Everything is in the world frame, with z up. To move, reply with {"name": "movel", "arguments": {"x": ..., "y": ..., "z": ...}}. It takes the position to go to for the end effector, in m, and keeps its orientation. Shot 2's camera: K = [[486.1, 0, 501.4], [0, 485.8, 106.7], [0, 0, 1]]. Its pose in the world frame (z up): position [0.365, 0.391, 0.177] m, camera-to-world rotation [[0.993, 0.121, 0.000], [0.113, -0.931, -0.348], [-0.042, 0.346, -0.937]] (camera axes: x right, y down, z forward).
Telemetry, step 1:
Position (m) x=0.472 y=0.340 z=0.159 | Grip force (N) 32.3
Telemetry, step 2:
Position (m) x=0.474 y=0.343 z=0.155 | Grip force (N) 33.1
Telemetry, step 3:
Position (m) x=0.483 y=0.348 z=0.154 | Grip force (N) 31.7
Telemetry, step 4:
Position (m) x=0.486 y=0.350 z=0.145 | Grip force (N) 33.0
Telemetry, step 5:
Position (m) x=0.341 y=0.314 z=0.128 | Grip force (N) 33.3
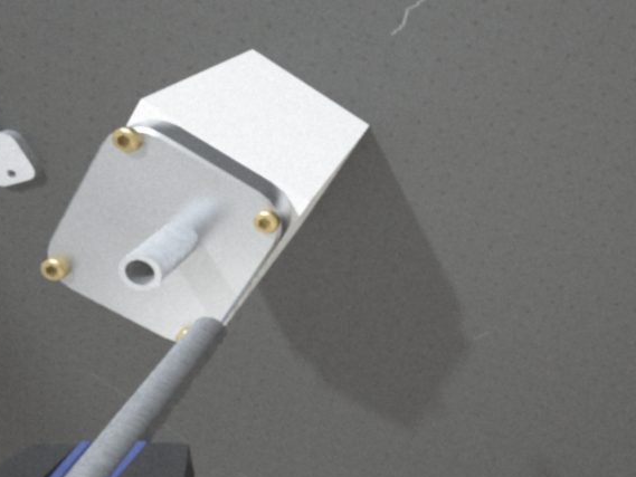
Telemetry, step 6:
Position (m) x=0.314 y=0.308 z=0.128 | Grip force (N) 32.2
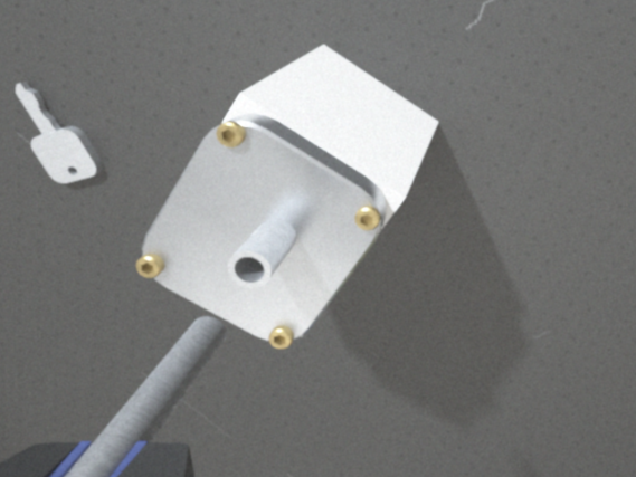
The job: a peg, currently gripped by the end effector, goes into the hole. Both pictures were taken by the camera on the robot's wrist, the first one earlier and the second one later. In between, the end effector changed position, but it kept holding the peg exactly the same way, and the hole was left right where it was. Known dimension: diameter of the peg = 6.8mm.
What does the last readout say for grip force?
32.2 N
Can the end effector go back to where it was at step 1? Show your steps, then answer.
Now at x=0.314 y=0.308 z=0.128
Move by x=0.158 y=0.032 z=0.031
x: 0.314 + 0.158 = 0.472
y: 0.308 + 0.032 = 0.340
z: 0.128 + 0.031 = 0.159
Final answer: {"name": "movel", "arguments": {"x": 0.472, "y": 0.340, "z": 0.159}}
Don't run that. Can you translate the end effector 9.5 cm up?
{"name": "movel", "arguments": {"x": 0.314, "y": 0.308, "z": 0.223}}
